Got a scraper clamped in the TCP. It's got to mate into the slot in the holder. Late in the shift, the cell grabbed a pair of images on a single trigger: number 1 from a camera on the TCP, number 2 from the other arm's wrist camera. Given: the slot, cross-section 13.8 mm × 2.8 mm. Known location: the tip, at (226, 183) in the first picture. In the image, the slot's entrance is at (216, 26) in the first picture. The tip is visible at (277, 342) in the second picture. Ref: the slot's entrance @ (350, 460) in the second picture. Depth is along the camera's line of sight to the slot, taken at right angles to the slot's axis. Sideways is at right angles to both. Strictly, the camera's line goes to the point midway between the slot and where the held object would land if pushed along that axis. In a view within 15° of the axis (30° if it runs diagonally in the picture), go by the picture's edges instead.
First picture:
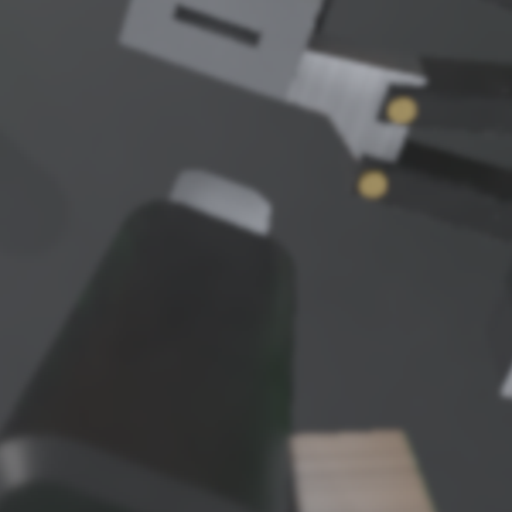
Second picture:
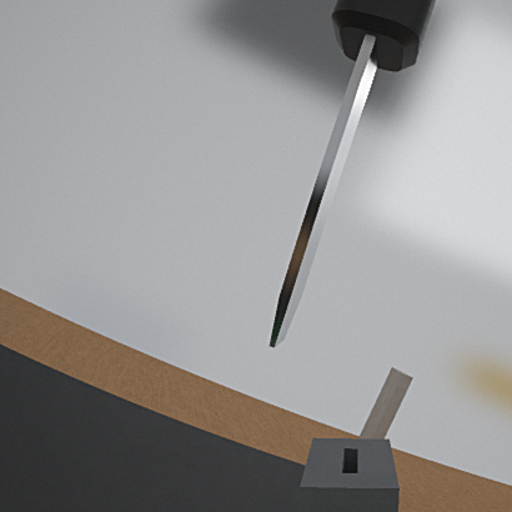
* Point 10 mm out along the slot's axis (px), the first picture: (203, 50)
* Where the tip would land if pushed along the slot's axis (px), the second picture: (279, 477)
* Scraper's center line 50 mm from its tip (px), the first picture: (200, 274)
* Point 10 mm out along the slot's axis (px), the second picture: (351, 409)
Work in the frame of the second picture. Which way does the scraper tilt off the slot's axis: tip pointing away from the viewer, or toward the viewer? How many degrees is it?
Away, 4°
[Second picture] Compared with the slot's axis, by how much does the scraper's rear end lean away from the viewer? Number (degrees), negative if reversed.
-4
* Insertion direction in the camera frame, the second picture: [-0.01, 1.00, 0.04]
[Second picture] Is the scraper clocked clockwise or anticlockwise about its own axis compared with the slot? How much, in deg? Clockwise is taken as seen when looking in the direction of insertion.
Clockwise, 2°
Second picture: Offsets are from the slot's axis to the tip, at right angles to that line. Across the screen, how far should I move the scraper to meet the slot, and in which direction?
12.8 mm to the right
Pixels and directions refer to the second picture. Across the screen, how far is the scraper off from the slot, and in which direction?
12.8 mm to the left
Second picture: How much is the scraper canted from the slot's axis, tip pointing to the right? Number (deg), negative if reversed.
-17
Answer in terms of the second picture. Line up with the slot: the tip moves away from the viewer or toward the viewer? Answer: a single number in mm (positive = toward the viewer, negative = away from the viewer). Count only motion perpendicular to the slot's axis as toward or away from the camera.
-9.1
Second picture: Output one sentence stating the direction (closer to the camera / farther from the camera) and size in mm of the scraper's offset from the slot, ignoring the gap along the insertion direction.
The scraper is 9.1 mm closer to the camera.
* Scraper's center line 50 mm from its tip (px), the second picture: (370, 54)
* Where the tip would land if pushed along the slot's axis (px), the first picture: (255, 115)
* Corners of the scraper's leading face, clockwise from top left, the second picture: (269, 346), (279, 338), (284, 339), (274, 348)
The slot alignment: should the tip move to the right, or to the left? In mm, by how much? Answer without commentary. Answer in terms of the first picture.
Left, 11.2 mm
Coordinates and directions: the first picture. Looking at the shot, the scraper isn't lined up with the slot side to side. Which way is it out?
Right
